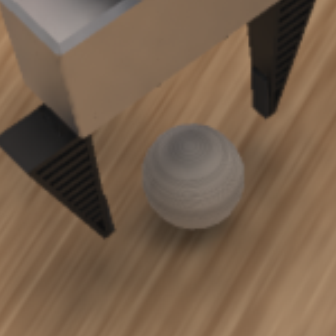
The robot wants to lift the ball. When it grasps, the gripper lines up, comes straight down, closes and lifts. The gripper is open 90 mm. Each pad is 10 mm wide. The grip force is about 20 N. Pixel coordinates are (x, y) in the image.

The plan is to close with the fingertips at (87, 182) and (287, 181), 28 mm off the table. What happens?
It's held firmly, and lifts cleanly.
